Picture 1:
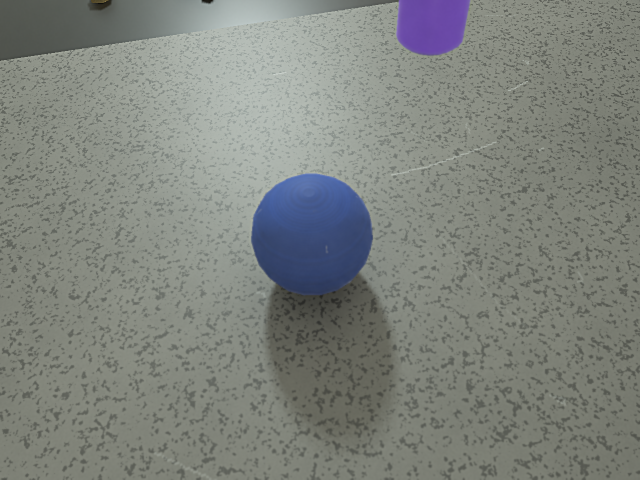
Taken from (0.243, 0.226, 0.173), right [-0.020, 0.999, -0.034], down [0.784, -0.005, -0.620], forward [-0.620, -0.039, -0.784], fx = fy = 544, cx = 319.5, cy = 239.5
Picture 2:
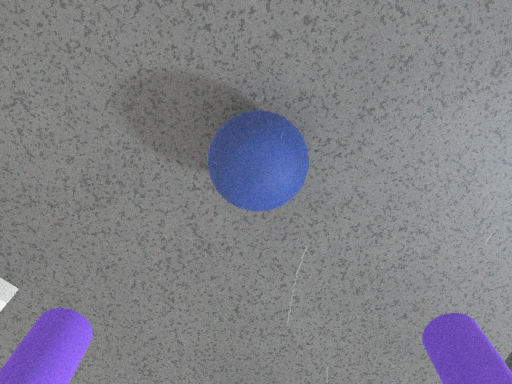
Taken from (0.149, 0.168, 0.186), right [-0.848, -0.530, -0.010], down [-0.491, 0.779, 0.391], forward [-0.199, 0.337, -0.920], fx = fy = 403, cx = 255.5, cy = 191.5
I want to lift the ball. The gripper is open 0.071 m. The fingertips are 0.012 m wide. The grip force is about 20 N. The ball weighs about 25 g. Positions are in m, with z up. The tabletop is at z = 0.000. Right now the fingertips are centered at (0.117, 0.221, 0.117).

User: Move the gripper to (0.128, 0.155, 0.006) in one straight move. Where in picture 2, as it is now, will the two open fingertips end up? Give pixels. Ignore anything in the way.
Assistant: (235, 20) and (408, 22)

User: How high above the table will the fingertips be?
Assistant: 0.006 m

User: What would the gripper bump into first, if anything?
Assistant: Nothing

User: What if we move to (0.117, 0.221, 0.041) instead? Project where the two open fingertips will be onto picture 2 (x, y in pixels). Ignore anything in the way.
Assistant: (168, 191) and (349, 193)
